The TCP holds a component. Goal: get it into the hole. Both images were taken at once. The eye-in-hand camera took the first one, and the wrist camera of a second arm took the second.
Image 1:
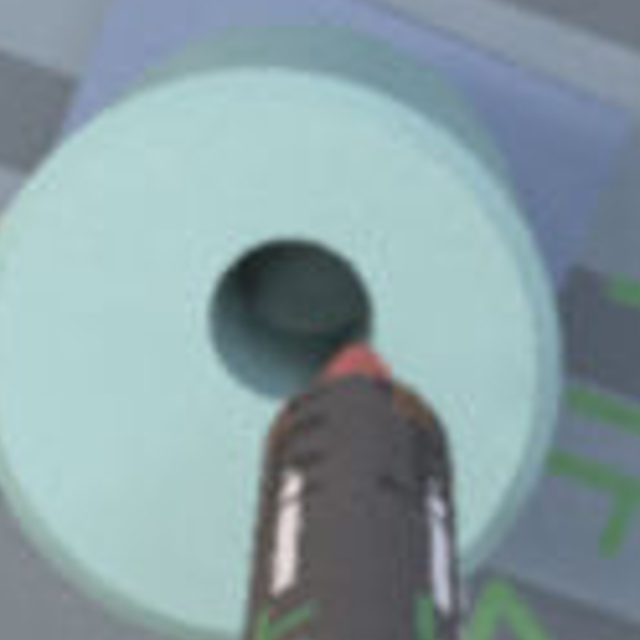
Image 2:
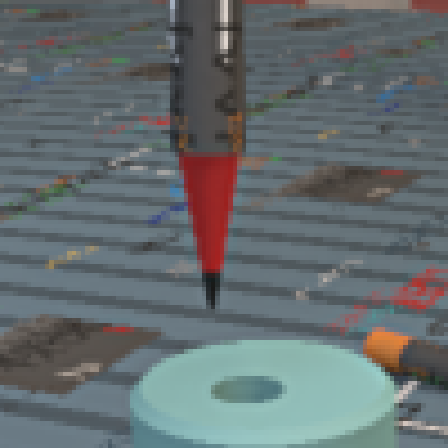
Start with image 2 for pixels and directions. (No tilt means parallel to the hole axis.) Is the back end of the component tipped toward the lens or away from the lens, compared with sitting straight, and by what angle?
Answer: Away from the lens, 8.1°
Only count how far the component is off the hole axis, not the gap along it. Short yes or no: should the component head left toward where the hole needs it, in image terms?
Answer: No
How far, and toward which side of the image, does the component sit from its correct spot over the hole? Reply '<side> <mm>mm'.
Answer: left 4.3mm
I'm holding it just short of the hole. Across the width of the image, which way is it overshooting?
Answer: To the left.
